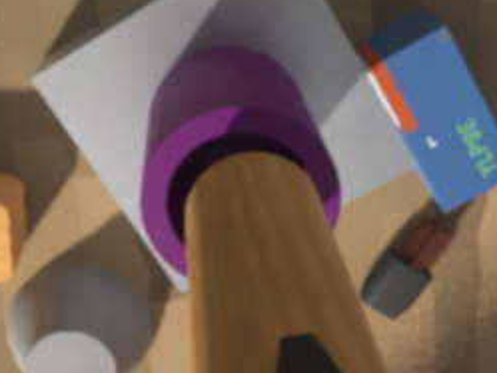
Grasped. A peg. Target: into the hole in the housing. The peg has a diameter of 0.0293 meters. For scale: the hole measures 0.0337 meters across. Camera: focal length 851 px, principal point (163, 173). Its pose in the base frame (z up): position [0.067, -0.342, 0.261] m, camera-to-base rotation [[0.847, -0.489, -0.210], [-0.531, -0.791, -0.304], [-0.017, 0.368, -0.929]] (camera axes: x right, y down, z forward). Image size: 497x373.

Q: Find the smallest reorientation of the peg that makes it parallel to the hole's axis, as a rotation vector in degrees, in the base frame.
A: [-1, 0, 0]
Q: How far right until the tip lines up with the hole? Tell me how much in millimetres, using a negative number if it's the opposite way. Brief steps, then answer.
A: Tip at (252, 215), hole at (240, 202)
Gap along the axis ≈ 7.6 mm
Pushed straight in, it lands at (249, 201)
Its miss has a component of 9.8 px right
Scale that way ≈ 4.44 px/mm
Offset = 9.8 / 4.44 = 2.2 mm
Answer: -2.2
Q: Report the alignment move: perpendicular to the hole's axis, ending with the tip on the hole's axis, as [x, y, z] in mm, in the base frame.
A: [-2.1, 0.8, 0.0]
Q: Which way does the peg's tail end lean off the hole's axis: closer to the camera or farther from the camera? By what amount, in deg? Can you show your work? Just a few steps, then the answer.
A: If it were straight, the peg would be seen about 25° from end-on
It's seen about 26° from end-on
Its tail end leans 26 - 25 = 1° farther from the camera, so its tip points closer to the camera
Answer: Farther, 1°
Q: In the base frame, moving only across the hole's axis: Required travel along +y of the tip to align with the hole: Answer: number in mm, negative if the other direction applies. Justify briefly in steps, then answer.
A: Move right ≈ -2.2 mm, along [0.93, -0.36, 0.00]
Move farther from the camera ≈ 0.0 mm, along [-0.36, -0.93, 0.00]
y: -2.2 × -0.36 + 0.0 × -0.93 = 0.8 mm
Answer: 0.8
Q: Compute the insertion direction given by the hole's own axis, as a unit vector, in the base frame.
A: [0.00, 0.00, -1.00]
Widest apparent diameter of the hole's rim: 149 px
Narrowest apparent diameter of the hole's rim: 135 px
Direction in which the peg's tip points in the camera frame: [0.01, -0.38, 0.92]
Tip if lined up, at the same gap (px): (242, 216)
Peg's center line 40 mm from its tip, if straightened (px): (270, 310)
